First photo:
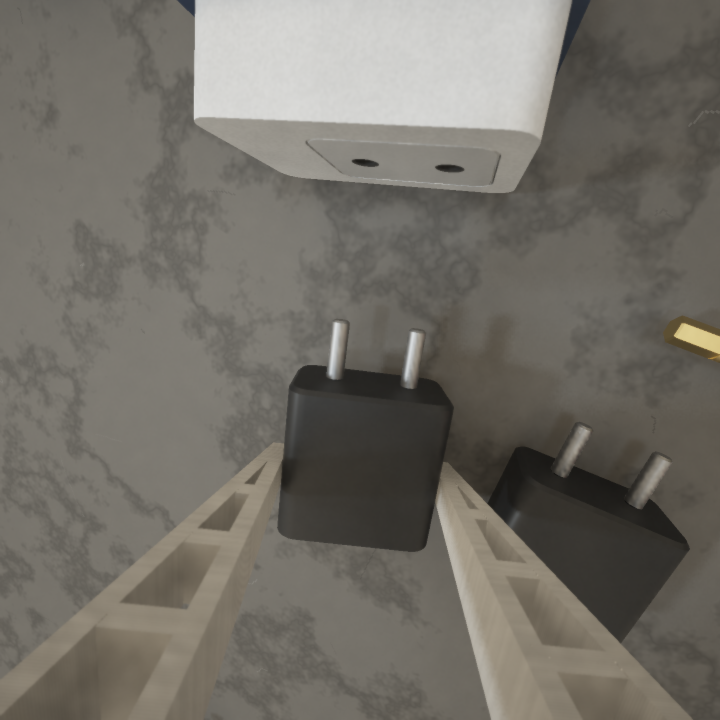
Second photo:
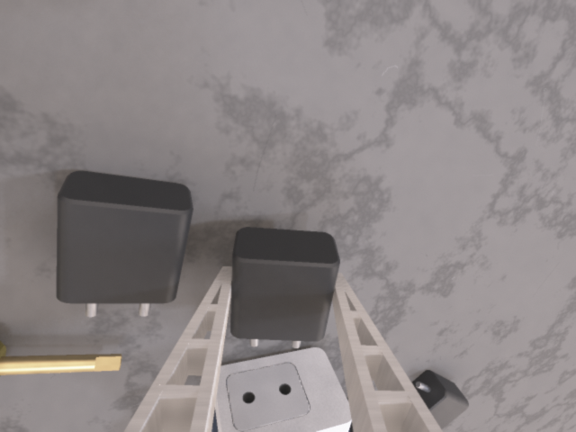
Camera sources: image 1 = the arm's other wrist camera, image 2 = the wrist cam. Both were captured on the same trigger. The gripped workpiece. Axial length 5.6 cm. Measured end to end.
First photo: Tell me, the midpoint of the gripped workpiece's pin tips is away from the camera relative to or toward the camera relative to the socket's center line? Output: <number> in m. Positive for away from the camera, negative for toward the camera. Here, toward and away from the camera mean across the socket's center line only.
0.0000
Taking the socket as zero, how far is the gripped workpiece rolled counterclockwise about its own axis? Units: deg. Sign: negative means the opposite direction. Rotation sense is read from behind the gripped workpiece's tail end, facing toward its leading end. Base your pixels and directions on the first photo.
-16
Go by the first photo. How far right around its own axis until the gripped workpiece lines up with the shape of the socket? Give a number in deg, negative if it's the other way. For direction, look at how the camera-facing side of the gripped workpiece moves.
-16
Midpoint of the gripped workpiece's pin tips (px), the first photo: [379, 324]
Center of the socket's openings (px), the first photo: [406, 165]
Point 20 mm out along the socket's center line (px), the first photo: [393, 258]
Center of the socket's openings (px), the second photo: [267, 393]
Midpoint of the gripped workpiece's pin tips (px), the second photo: [274, 344]
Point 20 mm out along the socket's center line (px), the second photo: [270, 367]
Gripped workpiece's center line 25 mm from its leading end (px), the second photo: [279, 303]
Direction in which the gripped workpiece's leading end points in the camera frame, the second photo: [-0.11, 0.87, 0.48]
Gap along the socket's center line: 0.0360 m
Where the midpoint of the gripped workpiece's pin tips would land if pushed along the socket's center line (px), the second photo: [269, 393]
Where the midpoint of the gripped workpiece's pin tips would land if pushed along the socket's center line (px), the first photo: [402, 165]
